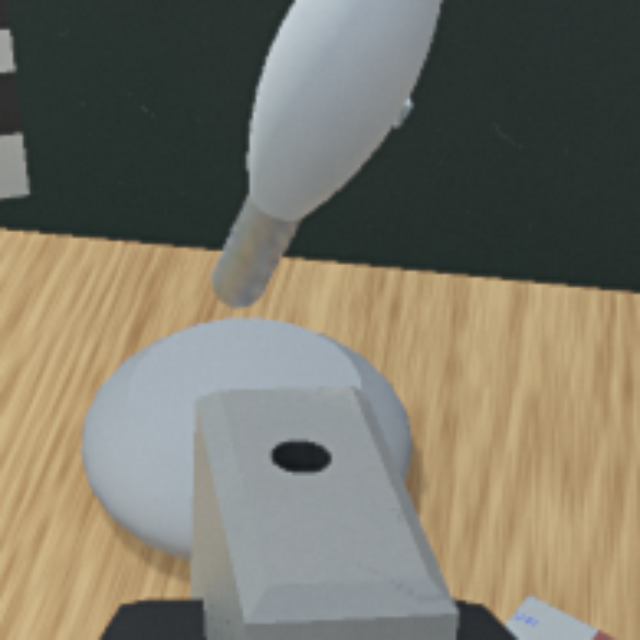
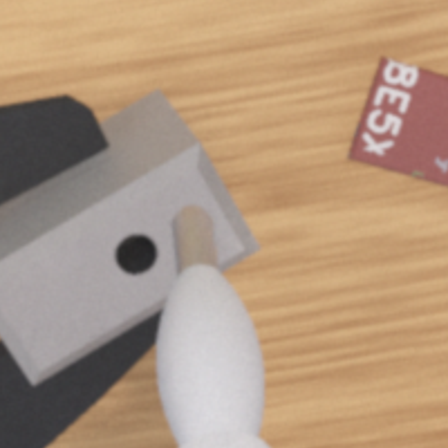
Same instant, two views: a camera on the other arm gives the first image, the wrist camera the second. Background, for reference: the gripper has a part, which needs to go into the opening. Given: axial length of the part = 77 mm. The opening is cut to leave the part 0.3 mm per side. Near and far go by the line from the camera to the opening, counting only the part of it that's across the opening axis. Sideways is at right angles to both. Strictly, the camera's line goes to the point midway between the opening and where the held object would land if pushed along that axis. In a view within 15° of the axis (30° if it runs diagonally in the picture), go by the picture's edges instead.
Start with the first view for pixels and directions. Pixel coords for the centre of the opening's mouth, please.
(300, 456)
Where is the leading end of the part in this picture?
(232, 294)
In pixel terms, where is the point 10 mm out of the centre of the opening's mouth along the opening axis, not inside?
(307, 354)
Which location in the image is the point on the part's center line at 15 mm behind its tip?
(296, 161)
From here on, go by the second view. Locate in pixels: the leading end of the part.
(191, 216)
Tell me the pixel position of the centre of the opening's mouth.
(136, 254)
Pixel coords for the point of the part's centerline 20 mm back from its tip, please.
(206, 340)
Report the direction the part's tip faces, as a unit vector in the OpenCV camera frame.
[-0.11, -0.64, 0.76]
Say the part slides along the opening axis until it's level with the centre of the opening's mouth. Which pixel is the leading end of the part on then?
(171, 186)
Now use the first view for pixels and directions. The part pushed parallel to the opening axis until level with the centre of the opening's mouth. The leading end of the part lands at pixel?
(228, 411)
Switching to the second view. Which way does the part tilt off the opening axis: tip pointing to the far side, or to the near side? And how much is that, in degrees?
17 degrees to the near side
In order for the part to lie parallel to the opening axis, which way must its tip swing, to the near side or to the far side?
far side
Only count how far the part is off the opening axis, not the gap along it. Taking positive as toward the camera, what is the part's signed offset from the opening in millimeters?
+5.3 mm
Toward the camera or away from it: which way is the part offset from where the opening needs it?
Toward
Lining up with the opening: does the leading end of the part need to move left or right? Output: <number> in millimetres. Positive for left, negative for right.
7.8
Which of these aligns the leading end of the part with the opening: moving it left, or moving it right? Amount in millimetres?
7.8 mm left
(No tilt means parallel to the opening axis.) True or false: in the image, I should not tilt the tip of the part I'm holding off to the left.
False
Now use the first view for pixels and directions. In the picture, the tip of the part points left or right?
left
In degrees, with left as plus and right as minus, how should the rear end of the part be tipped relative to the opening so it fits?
+19°
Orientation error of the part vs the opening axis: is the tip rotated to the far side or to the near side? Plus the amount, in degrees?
14 degrees to the far side
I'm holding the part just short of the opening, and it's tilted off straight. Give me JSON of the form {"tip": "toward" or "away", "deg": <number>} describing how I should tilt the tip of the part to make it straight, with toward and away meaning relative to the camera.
{"tip": "toward", "deg": 14}
